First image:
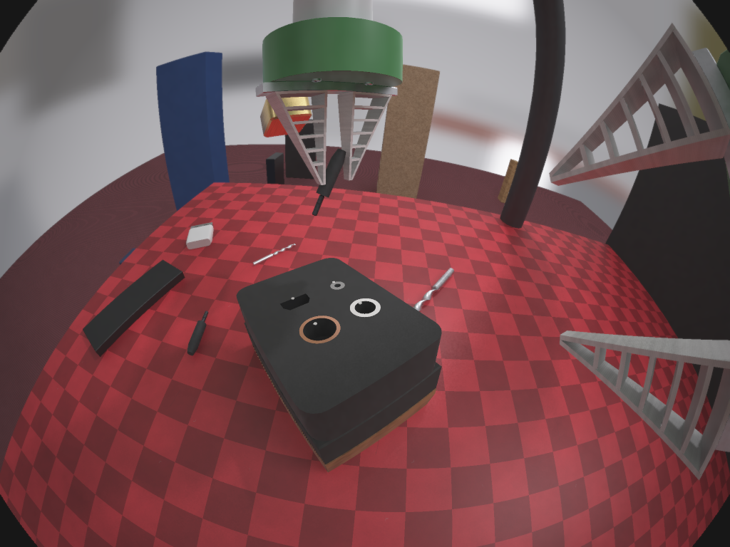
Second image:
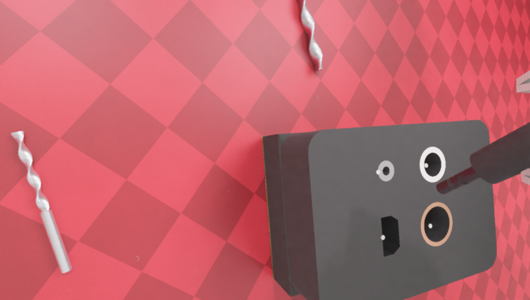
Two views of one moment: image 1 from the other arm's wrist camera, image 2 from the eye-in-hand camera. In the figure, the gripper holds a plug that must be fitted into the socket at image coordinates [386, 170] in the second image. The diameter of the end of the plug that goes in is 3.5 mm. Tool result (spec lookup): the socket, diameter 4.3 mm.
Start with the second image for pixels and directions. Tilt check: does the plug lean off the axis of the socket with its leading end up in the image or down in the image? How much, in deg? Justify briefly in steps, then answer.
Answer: Leading end at (440, 189)
20 mm back along its center line: (508, 156)
If it were straight, that would be at (522, 200)
The difference has a component of 42.8 px up in the image
At about 4.33 px/mm, that's 42.8 / 4.33 = 9.9 mm
Its back end leans asin(9.9 / 20) = 30° that way, so its leading end points down in the image
So: Down, 30 degrees

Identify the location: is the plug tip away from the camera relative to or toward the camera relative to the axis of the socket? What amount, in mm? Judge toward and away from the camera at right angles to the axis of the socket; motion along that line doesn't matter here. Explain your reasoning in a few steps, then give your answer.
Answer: The second image: leading end at (440, 189), socket at (386, 170)
The first image: leading end at (314, 215), socket at (337, 285)
Let g be the gap along the axis, d the offset away from the second image's camera, and s the offset downward in the second image
s ≈ 4.8 mm
In the second image it looks 14.8 mm out along the axis: 0.7 g + 0.72 d - 0.02 s = 14.8
In the first image it looks 46.4 mm out along the axis: 0.84 g - 0.51 d - 0.17 s = 46.4
Solving: g = 43.2 mm, d = -21.4 mm
So: Toward, 21.4 mm

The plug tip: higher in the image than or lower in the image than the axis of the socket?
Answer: Lower
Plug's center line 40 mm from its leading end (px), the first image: (338, 158)
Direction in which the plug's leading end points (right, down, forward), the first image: [-0.39, 0.89, 0.21]
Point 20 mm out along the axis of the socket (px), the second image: (424, 173)
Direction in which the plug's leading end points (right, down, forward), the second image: [-0.30, 0.51, 0.81]
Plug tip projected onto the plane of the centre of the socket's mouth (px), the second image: (347, 177)
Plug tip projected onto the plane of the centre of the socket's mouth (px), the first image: (320, 273)

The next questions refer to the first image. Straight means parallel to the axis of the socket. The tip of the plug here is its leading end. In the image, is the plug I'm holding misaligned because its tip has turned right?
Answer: No

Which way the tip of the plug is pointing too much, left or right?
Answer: It points too much to the left.
